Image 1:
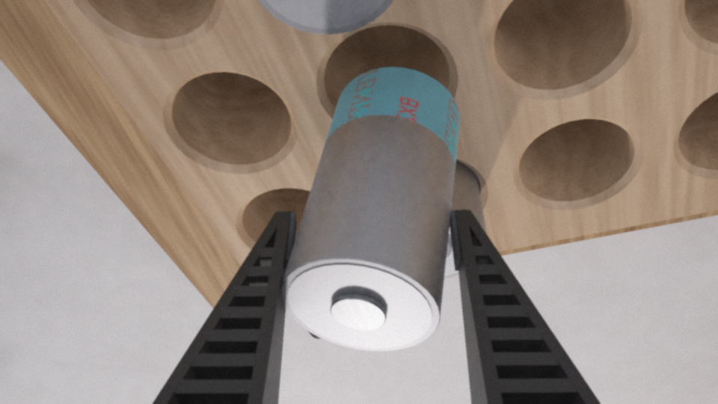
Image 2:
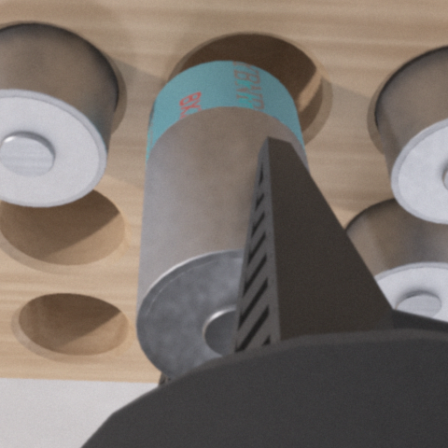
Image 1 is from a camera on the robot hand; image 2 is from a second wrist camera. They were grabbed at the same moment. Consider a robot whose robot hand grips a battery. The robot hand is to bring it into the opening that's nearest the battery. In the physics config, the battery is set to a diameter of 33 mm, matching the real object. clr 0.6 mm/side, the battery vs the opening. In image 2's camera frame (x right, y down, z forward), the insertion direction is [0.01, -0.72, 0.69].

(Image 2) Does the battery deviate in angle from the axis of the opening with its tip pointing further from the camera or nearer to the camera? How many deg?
9 degrees further
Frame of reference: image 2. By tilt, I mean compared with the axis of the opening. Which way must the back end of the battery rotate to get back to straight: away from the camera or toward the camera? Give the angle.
Away from the camera, 9°
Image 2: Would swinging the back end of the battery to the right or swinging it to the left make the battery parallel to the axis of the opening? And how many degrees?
3 degrees left
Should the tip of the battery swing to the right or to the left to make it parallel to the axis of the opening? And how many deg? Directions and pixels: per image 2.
3 degrees right
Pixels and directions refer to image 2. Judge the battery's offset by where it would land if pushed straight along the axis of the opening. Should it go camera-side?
Yes.
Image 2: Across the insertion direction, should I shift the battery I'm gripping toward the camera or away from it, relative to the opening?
I should shift it toward the camera.
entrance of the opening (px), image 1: (386, 85)
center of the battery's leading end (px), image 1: (397, 117)
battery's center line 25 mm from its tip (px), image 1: (384, 184)
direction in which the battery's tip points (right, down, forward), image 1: [0.17, -0.73, 0.67]
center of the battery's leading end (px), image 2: (223, 127)
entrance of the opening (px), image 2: (248, 102)
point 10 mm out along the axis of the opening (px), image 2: (249, 131)
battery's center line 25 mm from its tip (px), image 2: (228, 195)
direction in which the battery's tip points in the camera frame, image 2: [-0.03, -0.61, 0.80]
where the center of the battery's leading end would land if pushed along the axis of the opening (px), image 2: (223, 105)
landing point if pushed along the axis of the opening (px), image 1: (396, 100)
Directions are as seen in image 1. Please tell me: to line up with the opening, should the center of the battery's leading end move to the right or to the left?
left
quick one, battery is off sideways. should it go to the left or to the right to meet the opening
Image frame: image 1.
to the left
